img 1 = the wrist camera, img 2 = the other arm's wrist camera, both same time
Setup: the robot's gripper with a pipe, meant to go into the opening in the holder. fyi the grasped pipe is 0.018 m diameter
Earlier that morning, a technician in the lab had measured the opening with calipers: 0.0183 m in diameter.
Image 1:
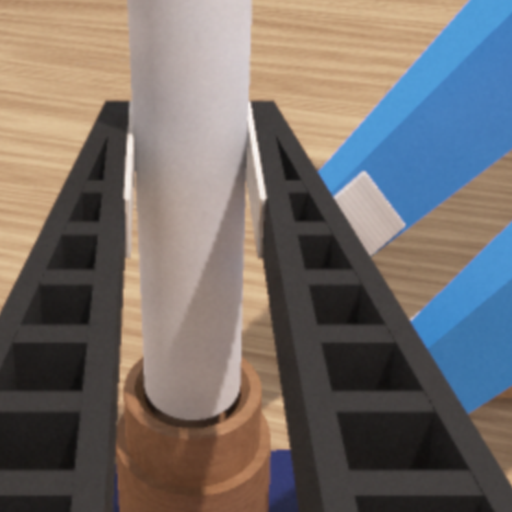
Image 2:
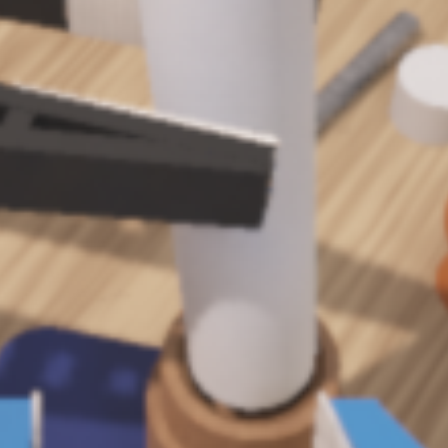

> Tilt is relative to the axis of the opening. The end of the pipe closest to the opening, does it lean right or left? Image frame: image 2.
It leans right.

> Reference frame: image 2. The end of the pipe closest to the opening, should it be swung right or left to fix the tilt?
It should be swung left.
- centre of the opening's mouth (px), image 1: (192, 386)
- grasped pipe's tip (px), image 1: (192, 381)
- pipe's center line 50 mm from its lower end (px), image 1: (190, 169)
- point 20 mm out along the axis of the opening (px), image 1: (191, 300)
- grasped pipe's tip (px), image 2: (251, 354)
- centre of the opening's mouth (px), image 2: (250, 358)
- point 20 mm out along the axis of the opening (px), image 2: (262, 282)
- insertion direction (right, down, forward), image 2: [0.06, 0.61, 0.79]
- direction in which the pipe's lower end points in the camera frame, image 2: [0.17, 0.63, 0.76]
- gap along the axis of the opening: 1.2 mm
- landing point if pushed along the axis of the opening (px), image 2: (250, 358)
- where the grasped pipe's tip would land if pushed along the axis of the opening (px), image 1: (192, 386)
